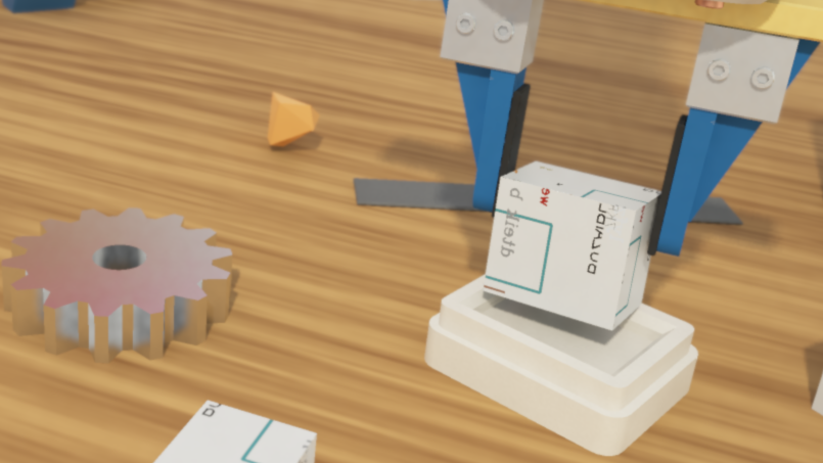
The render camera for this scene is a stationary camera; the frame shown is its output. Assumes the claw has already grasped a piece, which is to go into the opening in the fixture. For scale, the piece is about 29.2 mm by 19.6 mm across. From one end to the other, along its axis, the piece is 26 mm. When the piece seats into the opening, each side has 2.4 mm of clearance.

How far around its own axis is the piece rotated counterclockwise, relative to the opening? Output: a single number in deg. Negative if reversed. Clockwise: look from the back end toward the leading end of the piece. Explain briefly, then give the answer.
Across its leading end, its midline runs from [501, 279] to [627, 317]
Matched to the opening, that would run from [505, 276] to [623, 319]
So it's rolled about 8° counterclockwise
Answer: 8
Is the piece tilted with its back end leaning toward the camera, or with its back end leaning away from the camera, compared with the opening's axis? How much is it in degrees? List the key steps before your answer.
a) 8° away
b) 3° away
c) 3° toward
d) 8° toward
Leading end at [562, 297]
20 mm back along its center line: [577, 211]
If it were straight, that would be at [578, 215]
The difference has a component of 5.4 px away from the camera
At about 1.92 px/mm, that's 5.4 / 1.92 = 2.8 mm
Its back end leans asin(2.8 / 20) = 8° that way, so its leading end points toward the camera
Answer: a
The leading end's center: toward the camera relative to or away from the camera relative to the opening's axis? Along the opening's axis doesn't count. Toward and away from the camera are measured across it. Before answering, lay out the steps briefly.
Leading end at [562, 297], opening at [567, 314]
Gap along the axis ≈ 2.2 mm
Pushed straight in, it lands at [560, 306]
Its miss has a component of 6.9 px away from the camera
Scale that way ≈ 2.22 px/mm
Offset = 6.9 / 2.22 = 3.1 mm
Answer: away
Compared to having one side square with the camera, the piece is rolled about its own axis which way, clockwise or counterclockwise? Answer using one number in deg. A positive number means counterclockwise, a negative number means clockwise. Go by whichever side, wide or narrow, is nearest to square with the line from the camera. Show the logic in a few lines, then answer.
Across its leading end, its midline runs from [501, 279] to [627, 317]
Square to the camera, that would run from [495, 285] to [630, 310]
So it's rolled about 17° clockwise
Answer: -17
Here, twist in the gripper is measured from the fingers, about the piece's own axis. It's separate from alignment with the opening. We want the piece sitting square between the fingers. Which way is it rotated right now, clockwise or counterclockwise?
Right now it's rotated clockwise, by 11°.
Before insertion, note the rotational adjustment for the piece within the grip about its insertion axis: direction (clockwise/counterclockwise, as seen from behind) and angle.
Counterclockwise, 11°
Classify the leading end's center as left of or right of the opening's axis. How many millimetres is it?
1.7 mm left
